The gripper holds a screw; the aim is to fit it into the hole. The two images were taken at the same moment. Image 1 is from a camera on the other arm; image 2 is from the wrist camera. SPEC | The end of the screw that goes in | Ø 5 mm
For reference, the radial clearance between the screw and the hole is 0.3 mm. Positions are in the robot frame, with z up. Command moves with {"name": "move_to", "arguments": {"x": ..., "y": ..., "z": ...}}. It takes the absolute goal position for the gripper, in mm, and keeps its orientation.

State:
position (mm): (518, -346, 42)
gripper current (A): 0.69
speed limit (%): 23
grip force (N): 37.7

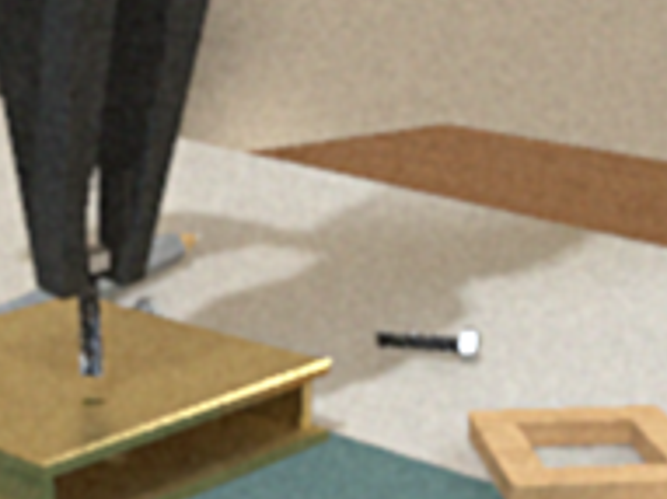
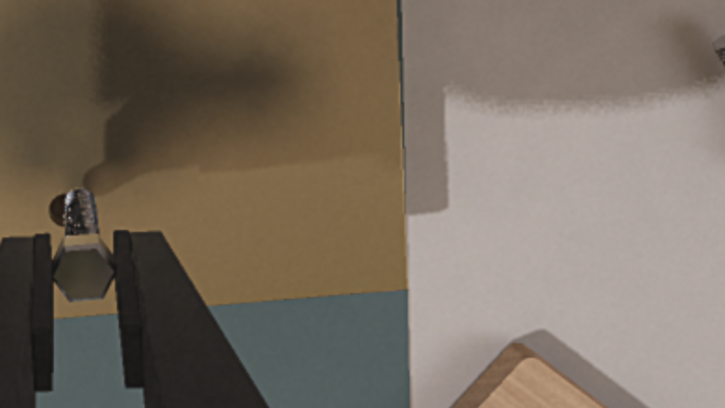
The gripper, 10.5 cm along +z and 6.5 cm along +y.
{"name": "move_to", "arguments": {"x": 518, "y": -281, "z": 147}}
